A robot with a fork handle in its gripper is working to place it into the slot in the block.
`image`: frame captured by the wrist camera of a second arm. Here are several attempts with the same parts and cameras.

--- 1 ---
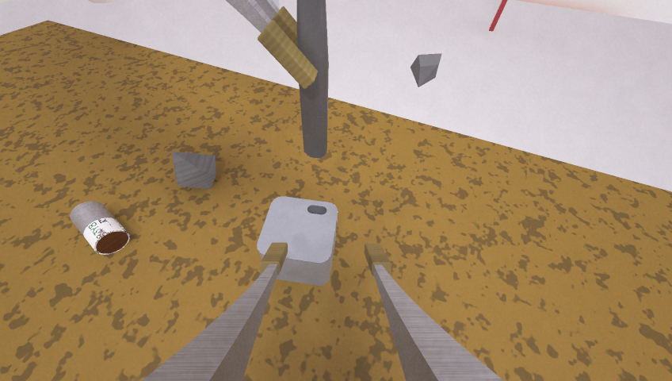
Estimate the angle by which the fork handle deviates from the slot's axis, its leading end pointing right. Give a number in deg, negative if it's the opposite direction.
0
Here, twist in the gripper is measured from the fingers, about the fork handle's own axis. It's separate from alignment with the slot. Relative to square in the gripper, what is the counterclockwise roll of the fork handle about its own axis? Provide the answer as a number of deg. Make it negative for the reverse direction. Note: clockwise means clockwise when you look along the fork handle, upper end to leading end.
0
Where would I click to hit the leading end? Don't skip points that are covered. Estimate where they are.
[315, 155]

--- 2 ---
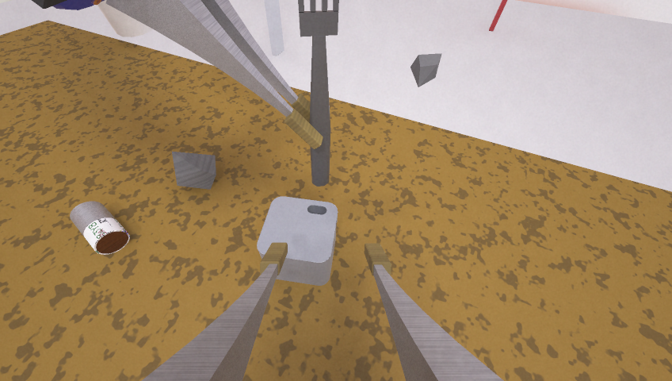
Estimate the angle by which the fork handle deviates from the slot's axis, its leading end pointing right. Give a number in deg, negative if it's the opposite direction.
0
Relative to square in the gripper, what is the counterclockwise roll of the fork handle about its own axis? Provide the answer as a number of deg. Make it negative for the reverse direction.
18
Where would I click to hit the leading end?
[320, 184]

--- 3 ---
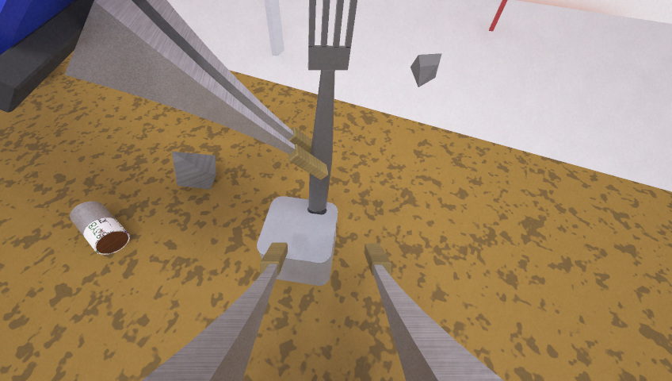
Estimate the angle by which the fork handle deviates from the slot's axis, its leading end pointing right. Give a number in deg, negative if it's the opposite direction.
-3
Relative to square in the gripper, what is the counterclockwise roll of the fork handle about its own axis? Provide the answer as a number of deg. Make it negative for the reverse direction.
0
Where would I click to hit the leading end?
[317, 209]

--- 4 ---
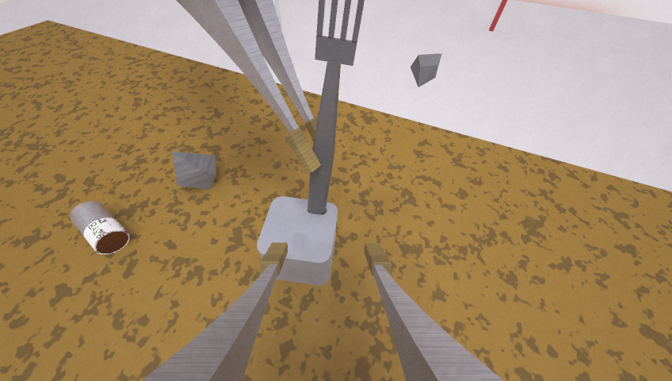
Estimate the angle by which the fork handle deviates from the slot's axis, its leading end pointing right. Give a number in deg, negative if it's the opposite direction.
-5
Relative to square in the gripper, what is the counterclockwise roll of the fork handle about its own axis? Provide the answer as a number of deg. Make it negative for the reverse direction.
28
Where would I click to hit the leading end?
[315, 212]

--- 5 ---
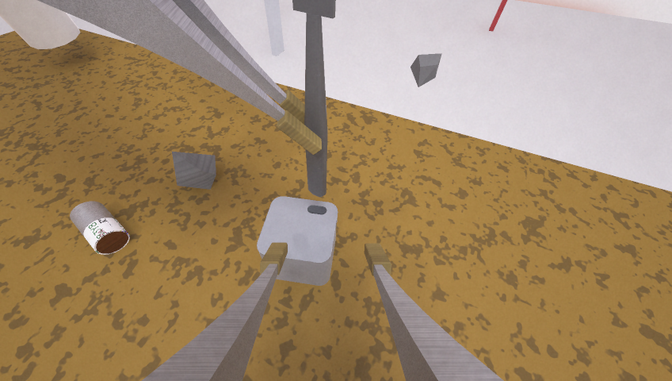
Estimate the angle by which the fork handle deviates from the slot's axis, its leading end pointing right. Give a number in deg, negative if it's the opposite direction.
0
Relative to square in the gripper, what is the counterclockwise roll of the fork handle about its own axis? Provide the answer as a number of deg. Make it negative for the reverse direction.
-30
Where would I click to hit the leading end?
[317, 193]

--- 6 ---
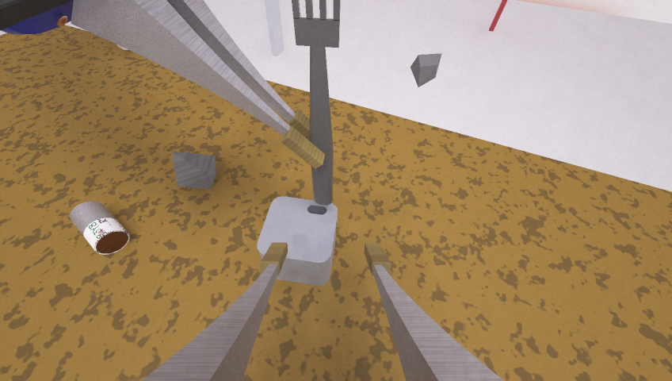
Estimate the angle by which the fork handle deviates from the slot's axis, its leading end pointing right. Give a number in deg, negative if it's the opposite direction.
1
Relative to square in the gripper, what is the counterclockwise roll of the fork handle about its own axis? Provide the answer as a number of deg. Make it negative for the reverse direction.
1
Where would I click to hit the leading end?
[323, 202]

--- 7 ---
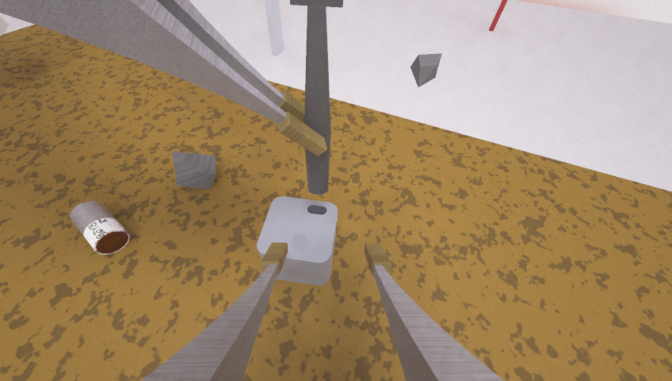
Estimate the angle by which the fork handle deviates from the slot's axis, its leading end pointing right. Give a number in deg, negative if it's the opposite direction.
0
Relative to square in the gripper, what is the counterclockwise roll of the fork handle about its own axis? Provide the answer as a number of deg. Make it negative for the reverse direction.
-12
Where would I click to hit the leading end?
[318, 192]

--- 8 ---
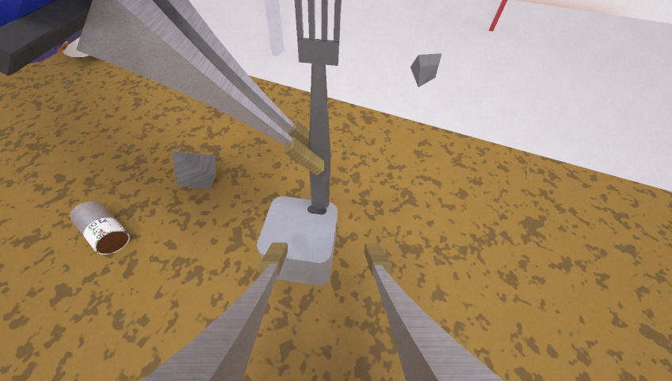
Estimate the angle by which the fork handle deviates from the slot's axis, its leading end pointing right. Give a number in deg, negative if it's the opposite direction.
0
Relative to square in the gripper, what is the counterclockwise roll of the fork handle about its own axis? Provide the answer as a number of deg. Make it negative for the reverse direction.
-8
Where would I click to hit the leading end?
[320, 206]
